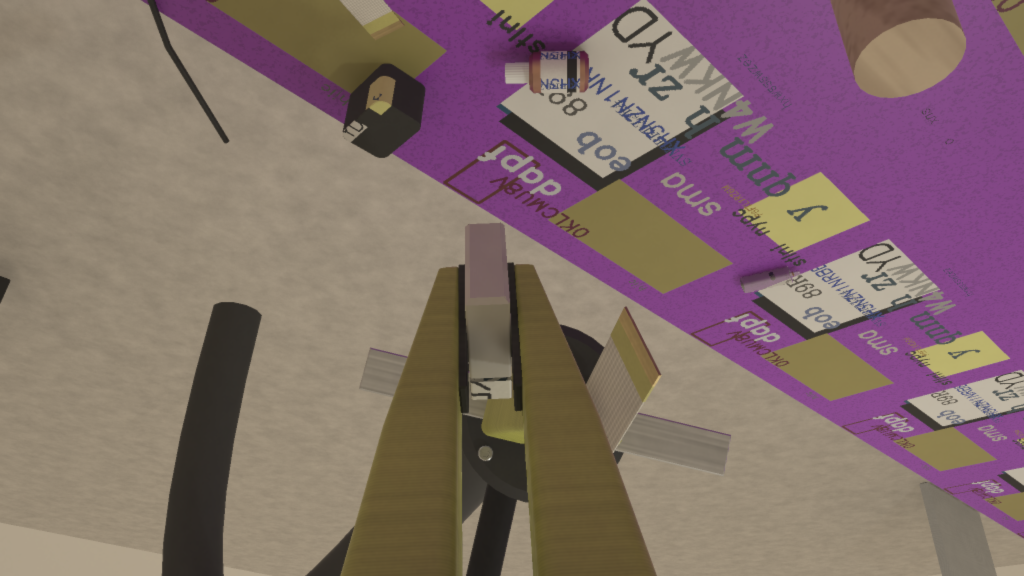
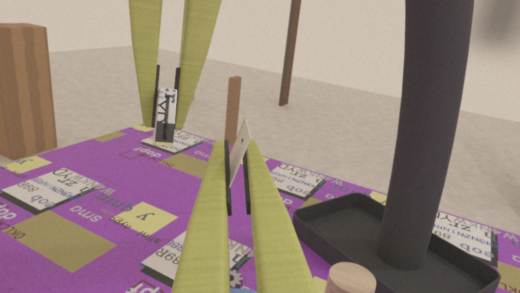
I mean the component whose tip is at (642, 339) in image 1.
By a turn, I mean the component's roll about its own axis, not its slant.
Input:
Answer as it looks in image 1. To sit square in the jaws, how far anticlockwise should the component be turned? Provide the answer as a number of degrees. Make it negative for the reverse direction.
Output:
-25.8
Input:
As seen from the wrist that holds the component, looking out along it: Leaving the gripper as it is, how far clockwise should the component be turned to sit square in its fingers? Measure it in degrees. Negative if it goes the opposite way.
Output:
-25.8
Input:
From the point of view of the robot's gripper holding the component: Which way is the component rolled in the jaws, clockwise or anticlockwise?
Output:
Clockwise
